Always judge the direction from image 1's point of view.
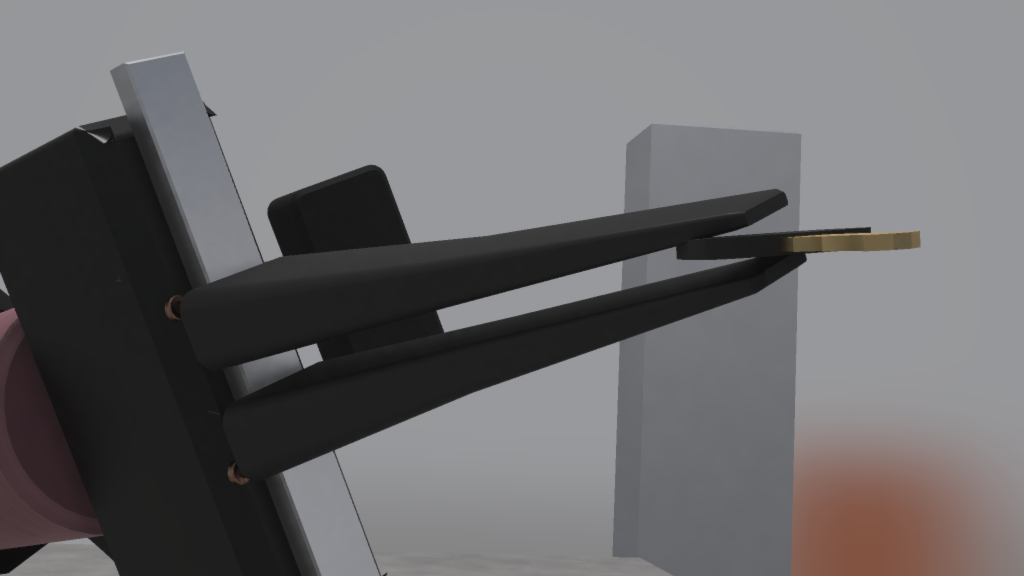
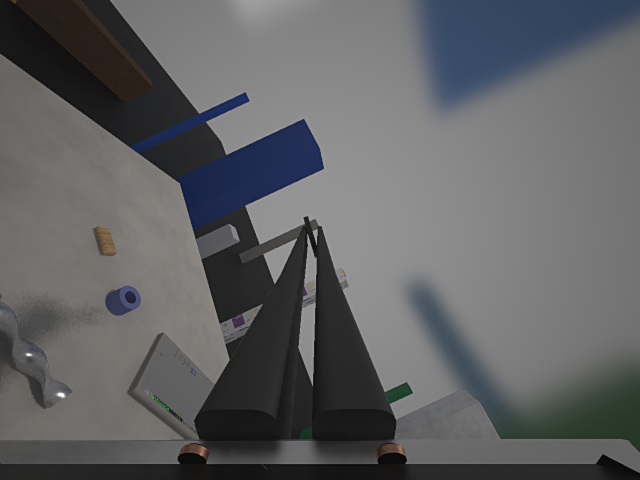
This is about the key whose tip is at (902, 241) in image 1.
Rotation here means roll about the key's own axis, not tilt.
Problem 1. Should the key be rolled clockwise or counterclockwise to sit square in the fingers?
Counterclockwise

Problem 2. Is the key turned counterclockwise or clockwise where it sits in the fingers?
Clockwise
